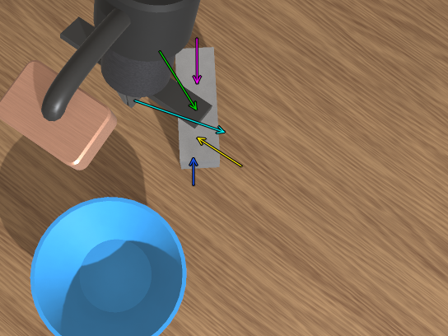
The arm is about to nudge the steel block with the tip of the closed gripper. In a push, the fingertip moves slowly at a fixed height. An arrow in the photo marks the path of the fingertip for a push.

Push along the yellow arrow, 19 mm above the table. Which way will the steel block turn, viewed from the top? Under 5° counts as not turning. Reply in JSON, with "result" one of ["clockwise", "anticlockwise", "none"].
{"result": "clockwise"}

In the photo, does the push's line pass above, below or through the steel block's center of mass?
Below it

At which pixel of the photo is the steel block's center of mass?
[197, 108]

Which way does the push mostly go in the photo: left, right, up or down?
left
